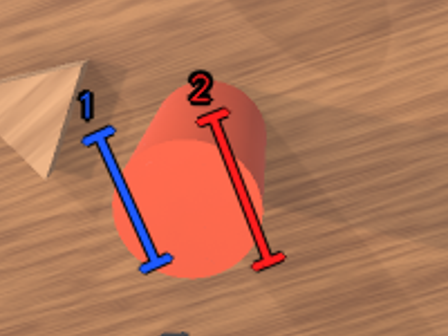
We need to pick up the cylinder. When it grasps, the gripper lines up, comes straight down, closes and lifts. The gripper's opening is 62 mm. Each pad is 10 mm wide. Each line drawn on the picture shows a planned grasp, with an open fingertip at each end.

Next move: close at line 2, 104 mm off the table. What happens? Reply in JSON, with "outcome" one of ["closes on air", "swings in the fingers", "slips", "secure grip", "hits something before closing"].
{"outcome": "closes on air"}
